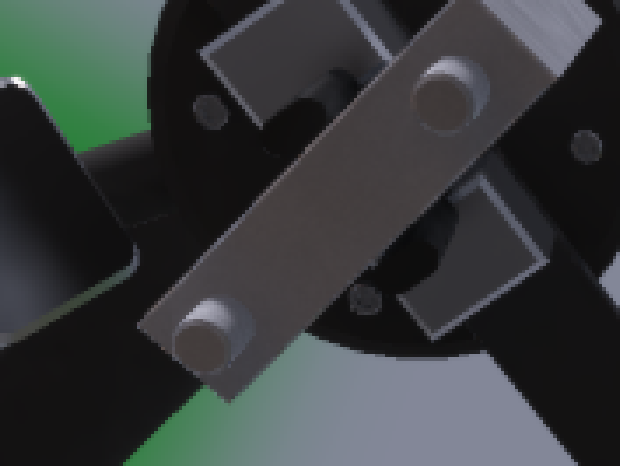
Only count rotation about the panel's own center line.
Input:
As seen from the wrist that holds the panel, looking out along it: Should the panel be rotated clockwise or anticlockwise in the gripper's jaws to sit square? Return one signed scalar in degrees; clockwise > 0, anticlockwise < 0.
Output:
-10

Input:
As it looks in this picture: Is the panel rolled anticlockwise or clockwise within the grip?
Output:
Anticlockwise

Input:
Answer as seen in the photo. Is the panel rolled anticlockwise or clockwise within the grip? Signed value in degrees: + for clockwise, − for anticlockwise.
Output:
-10

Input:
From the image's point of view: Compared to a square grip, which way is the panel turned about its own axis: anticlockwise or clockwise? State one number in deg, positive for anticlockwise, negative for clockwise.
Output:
10
